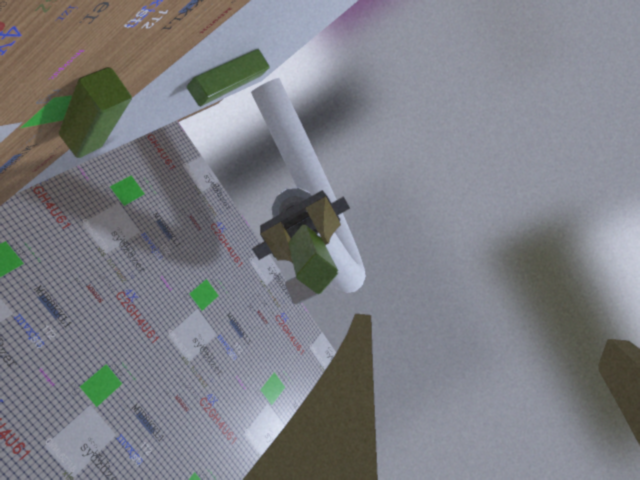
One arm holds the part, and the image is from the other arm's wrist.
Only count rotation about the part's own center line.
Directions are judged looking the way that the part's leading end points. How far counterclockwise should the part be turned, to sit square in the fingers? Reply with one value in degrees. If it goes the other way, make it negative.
21.0
